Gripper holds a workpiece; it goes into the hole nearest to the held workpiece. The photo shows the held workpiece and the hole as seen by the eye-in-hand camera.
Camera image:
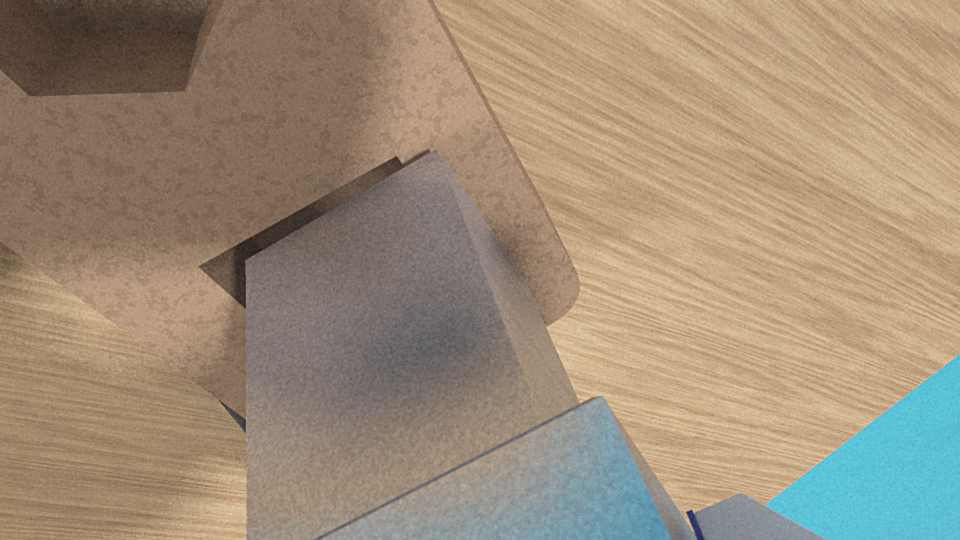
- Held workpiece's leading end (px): (397, 272)
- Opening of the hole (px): (359, 283)
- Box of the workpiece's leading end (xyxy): [245, 148, 526, 370]
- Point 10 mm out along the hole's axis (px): (364, 322)
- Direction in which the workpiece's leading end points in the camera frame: [-0.25, -0.65, 0.72]
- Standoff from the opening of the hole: 3 mm
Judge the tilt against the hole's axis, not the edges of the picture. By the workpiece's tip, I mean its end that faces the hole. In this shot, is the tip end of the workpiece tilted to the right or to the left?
It's tilted to the left.
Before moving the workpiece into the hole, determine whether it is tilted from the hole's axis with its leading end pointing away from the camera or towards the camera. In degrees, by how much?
Towards, 1°
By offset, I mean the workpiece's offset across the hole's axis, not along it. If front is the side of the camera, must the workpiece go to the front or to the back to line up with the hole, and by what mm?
To the back, 4 mm.
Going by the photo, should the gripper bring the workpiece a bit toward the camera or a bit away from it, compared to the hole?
A bit away from the camera, 4 mm.
